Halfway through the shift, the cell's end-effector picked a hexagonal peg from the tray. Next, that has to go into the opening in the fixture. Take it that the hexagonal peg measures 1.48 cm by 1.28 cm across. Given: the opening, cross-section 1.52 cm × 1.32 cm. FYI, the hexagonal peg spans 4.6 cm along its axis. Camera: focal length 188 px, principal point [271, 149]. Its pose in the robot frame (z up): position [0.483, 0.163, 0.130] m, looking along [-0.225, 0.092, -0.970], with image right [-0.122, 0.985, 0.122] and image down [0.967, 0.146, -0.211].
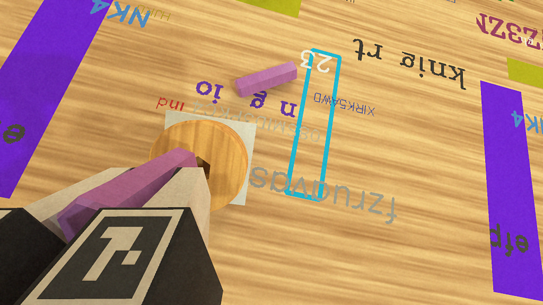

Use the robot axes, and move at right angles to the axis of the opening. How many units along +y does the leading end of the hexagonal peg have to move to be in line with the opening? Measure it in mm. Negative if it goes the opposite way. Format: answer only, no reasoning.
+2.7
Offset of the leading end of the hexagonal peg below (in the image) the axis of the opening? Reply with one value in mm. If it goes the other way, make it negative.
-7.3
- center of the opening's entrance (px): [196, 170]
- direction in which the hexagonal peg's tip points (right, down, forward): [0.00, -0.25, 0.97]
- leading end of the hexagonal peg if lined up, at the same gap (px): [188, 177]
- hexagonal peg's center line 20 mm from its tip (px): [157, 180]
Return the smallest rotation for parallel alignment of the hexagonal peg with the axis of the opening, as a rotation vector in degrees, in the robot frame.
[-3, -5, 1]
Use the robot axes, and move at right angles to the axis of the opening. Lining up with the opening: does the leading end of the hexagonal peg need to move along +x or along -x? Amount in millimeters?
6.4 mm +x
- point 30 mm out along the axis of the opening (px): [169, 193]
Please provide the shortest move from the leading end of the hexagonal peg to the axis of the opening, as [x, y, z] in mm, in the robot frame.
[6.4, 2.7, -2.6]
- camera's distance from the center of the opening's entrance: 10.6 cm
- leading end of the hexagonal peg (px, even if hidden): [183, 162]
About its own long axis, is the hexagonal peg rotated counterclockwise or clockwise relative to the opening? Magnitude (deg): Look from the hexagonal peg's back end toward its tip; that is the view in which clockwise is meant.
16.9° counterclockwise
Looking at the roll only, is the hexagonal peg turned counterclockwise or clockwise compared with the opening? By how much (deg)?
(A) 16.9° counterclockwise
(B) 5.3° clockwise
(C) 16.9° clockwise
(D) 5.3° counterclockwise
A
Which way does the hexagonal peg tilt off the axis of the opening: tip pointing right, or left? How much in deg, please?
3.6° right
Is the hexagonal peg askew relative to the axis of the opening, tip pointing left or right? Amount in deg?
3.6° right
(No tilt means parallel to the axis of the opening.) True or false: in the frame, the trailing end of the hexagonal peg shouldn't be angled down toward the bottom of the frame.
True
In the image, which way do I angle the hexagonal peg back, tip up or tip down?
Tip down
